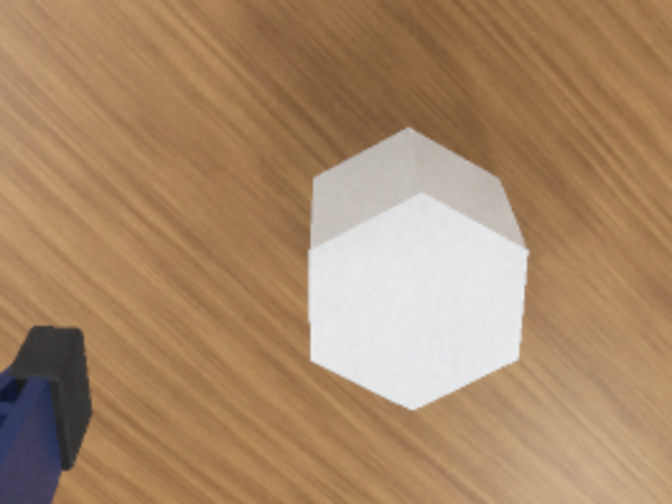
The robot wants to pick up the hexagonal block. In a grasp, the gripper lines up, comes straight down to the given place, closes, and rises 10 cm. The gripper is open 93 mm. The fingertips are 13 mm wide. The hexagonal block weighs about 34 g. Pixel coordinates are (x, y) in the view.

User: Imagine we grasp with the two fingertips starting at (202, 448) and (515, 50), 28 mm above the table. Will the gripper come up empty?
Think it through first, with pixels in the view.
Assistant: Way in: clear.
The fingers overlap it by 5 mm from their tips.
Width at the pads: 35 mm
Once gripped, the pads press on it head-on.
Weight: about 34 g
Center of mass: (410, 264), 12 mm horizontally from the middle of where it's gripped
The pads can hold that.
Answer: No
